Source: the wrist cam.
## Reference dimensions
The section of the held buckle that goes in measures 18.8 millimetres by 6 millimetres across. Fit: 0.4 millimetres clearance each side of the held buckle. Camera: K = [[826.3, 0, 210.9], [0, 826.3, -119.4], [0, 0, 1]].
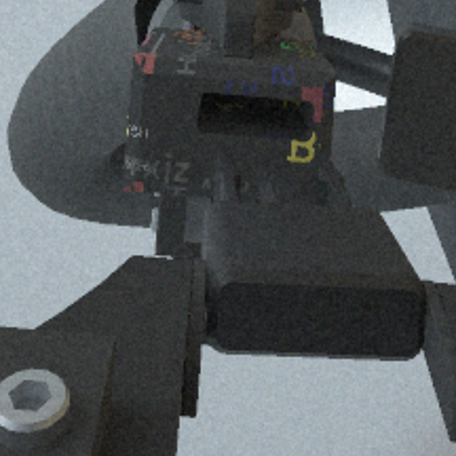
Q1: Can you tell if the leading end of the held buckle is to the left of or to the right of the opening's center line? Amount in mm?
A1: Right, 2 mm
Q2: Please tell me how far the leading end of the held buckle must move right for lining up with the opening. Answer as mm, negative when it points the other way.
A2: -2
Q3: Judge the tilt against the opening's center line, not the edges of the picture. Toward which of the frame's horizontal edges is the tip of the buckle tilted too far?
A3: Toward the top edge
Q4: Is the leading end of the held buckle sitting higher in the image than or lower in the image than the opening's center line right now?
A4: Lower
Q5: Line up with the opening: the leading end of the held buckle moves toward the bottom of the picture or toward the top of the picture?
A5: Up
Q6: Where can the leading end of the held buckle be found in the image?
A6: [270, 167]
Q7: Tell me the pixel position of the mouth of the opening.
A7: [255, 116]
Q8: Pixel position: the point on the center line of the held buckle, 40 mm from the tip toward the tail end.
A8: [311, 298]
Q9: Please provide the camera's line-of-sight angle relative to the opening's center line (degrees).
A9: 12.7°
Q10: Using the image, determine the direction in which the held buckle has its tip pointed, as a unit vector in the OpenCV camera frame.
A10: [-0.04, -0.01, 1.00]
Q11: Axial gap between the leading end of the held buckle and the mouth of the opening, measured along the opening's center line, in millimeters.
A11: Can't tell exactly when looking along the axis: roughly 4 to 20 mm. A side view would help.
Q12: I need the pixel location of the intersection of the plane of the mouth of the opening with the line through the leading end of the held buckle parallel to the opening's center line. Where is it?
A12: [267, 149]
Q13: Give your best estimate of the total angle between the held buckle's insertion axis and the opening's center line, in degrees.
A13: 5.0°
